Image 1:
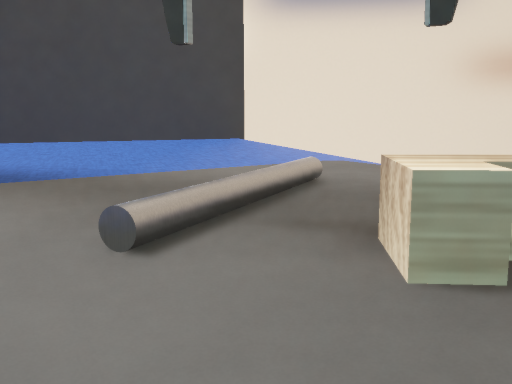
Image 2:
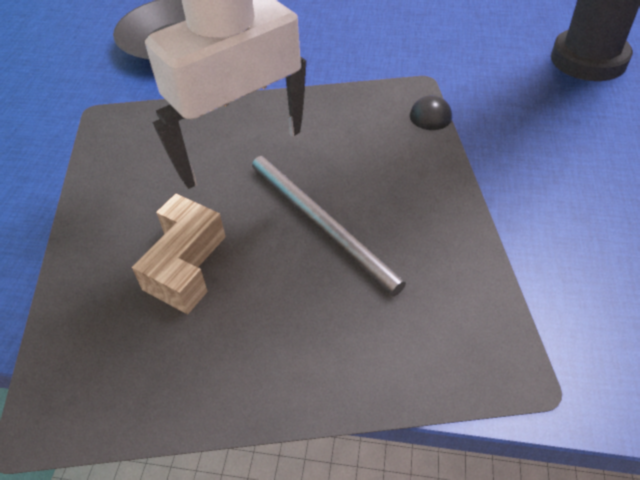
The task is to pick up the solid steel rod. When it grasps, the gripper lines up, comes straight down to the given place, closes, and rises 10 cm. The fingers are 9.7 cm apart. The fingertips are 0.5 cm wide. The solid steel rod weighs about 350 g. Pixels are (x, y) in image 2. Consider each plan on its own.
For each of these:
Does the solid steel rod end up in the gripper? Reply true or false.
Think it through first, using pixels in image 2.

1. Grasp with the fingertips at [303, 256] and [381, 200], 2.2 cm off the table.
Way in: clear.
Between the pads: nothing. They close 0.6 cm short of it.
Answer: false

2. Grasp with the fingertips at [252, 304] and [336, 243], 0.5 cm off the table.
Way in: a finger hits the solid steel rod at [342, 232].
Answer: false
